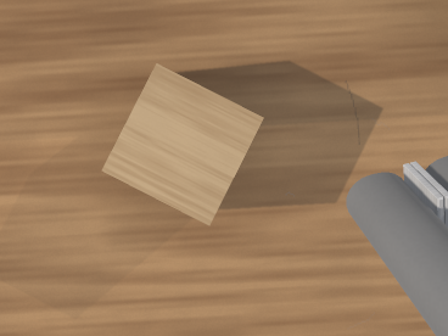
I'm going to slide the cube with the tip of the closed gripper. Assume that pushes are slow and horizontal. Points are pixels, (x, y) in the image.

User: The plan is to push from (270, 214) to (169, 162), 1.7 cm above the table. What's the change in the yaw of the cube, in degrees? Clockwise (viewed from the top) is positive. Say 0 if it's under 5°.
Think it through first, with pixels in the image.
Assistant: In the image, it goes mostly left.
The center of mass is at (181, 143).
The push's line passes below the center of mass.
Pushing left, below the center of mass, turns it clockwise.
Answer: 44
